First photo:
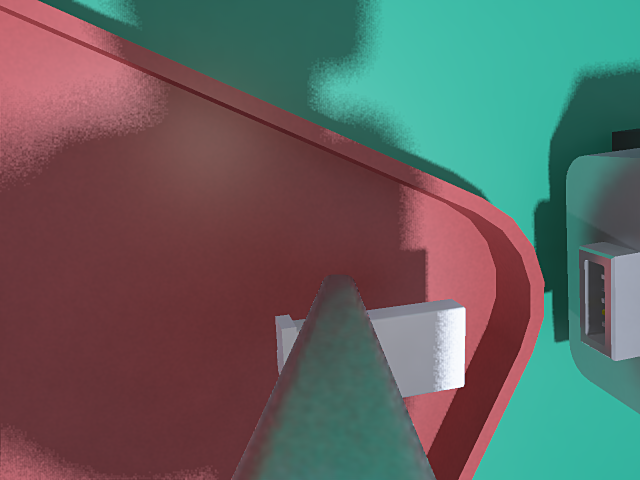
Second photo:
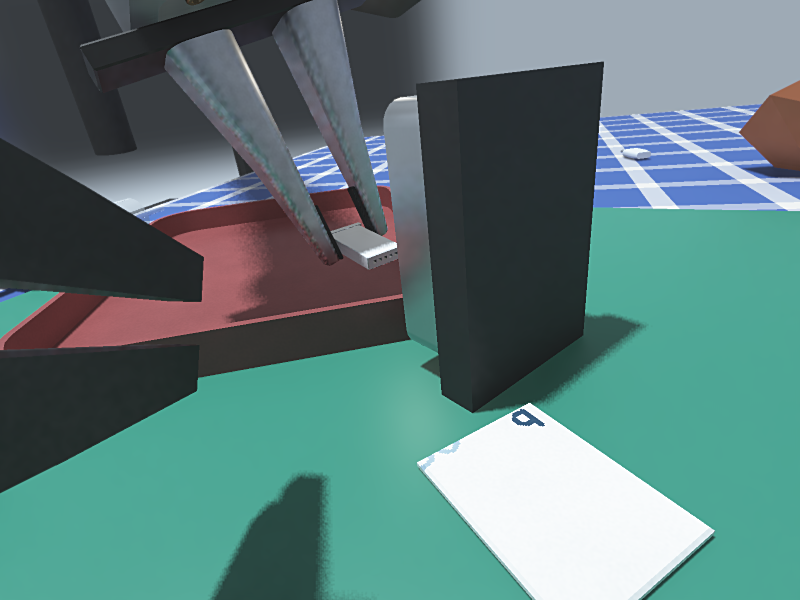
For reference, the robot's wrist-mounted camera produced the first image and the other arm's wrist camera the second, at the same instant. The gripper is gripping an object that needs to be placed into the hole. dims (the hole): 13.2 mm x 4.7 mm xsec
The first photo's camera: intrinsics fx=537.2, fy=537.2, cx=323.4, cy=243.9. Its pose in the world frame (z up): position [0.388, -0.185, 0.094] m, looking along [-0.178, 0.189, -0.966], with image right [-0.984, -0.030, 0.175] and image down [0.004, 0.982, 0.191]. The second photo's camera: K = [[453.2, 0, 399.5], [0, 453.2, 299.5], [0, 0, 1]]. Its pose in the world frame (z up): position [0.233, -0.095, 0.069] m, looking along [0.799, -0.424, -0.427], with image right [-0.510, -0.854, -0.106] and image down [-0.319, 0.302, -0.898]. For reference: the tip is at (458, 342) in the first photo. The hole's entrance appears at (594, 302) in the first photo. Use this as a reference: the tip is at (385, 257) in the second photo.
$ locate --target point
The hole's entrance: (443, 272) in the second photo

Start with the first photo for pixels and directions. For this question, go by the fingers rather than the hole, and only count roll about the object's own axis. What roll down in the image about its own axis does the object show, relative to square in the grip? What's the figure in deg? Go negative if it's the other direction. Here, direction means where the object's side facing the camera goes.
-11
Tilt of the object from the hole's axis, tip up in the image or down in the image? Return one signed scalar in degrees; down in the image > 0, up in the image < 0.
2
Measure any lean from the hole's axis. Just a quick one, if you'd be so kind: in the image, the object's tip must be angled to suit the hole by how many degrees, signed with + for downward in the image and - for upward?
-2°
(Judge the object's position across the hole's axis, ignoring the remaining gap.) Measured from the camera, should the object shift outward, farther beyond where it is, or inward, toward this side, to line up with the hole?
Inward
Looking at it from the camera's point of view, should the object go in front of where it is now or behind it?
front
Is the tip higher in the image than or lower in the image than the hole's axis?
Lower
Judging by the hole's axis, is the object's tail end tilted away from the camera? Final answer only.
No
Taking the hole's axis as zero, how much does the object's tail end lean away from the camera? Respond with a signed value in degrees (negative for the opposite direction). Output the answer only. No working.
-6
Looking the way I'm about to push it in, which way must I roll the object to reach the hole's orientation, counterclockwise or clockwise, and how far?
Counterclockwise, 2°.
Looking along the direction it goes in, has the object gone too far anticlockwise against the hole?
No
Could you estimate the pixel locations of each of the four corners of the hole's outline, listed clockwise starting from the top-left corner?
(584, 259), (604, 266), (605, 346), (585, 335)
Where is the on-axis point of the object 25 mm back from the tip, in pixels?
(300, 367)
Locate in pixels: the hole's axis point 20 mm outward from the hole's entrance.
(477, 324)
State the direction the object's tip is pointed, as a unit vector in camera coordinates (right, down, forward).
[0.97, -0.10, 0.24]
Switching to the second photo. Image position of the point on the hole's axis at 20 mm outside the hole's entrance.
(398, 257)
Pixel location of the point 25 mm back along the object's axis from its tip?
(345, 236)
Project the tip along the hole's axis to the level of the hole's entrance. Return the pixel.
(437, 274)
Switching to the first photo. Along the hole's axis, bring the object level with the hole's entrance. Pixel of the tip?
(595, 316)
